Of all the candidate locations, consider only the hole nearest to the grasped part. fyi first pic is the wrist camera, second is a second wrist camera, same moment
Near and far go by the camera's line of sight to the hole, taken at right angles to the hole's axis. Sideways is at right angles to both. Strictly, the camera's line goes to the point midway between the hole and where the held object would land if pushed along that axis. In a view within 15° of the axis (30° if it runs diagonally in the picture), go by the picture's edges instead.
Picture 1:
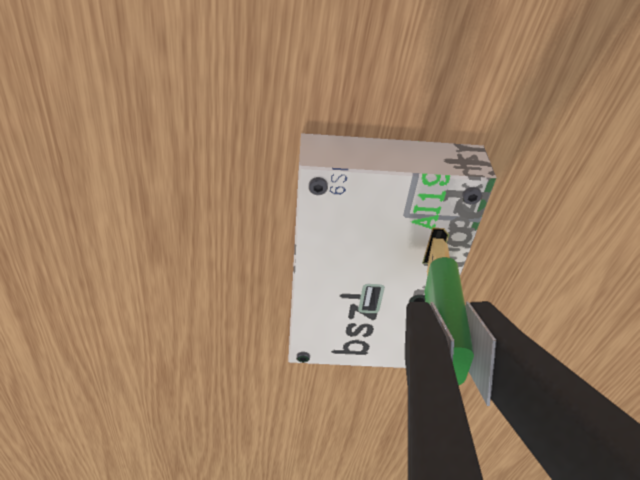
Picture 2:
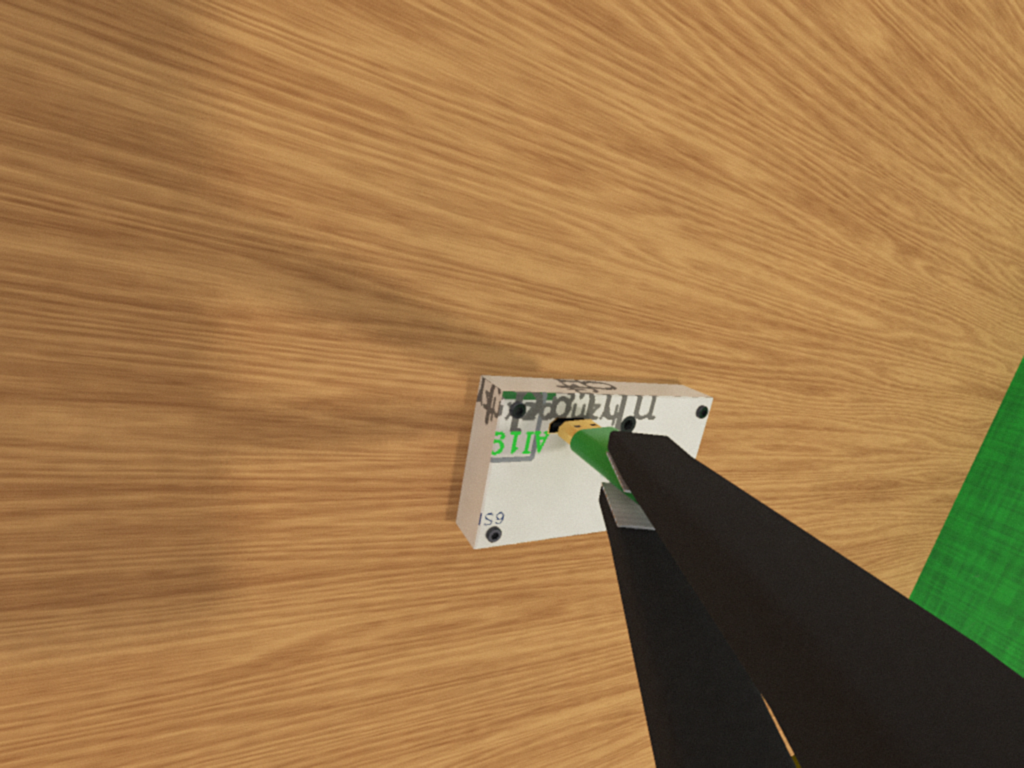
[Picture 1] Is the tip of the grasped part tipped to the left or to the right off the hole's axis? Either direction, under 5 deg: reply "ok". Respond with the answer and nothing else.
ok

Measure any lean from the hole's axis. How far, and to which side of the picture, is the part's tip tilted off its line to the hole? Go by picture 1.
2.9° to the right

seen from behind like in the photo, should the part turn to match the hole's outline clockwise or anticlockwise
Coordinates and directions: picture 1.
clockwise

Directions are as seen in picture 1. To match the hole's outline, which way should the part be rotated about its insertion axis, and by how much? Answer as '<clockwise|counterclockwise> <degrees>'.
clockwise 4.4

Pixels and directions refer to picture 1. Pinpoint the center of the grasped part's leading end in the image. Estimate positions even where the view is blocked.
(437, 255)

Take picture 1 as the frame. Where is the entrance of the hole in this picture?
(436, 246)

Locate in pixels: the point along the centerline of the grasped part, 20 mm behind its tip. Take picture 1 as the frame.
(444, 307)

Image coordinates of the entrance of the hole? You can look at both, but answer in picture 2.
(568, 425)

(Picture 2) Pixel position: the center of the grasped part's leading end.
(576, 426)

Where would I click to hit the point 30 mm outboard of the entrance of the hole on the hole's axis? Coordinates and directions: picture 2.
(629, 466)

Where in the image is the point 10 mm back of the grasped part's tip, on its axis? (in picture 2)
(595, 440)

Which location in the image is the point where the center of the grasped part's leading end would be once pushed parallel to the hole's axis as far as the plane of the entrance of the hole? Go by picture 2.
(573, 424)

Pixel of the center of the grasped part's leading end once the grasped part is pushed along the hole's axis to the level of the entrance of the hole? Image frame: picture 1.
(436, 250)

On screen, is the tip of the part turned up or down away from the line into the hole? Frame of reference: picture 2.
up
